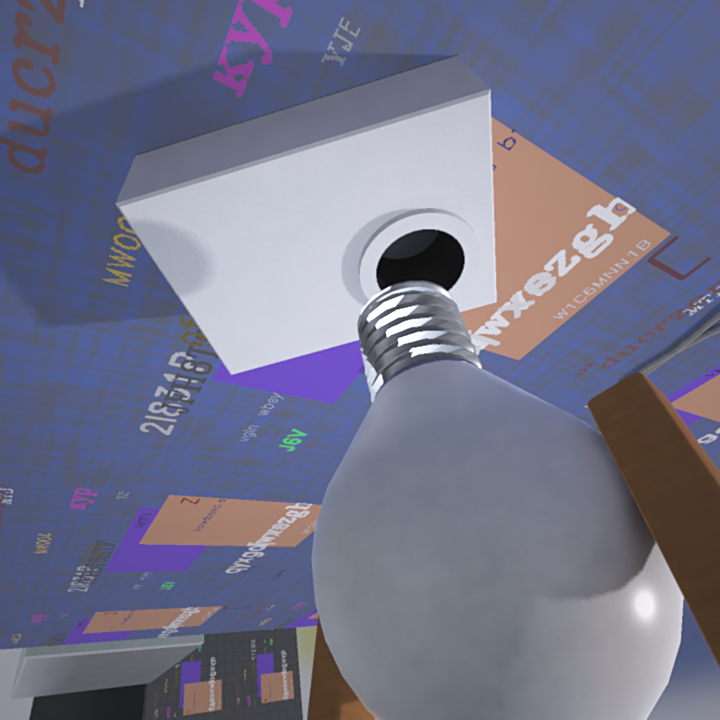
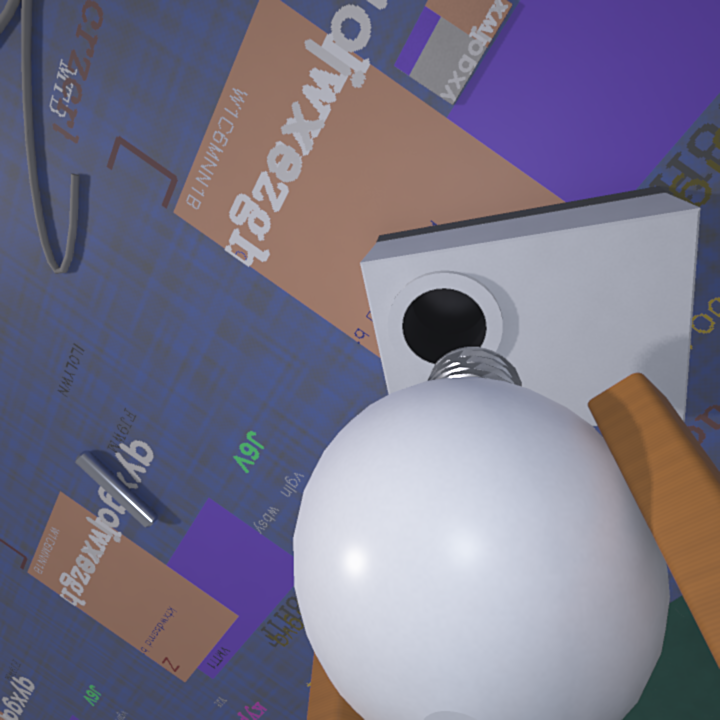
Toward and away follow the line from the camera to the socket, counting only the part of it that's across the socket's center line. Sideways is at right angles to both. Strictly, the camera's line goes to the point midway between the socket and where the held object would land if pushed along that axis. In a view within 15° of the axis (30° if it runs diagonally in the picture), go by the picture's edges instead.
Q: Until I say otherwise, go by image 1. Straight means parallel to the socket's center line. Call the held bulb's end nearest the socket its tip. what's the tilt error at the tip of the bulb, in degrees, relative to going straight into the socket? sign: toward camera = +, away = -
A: +3°
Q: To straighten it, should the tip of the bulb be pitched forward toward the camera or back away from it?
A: The tip should be pitched back away from the camera.
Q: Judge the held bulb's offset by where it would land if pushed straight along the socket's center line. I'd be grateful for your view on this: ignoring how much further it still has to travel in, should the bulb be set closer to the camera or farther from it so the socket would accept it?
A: farther
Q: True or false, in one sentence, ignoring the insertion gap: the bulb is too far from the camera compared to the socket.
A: False, it is not too far from the camera.
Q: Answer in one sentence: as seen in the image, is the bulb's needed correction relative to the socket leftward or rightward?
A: Its needed correction is rightward.
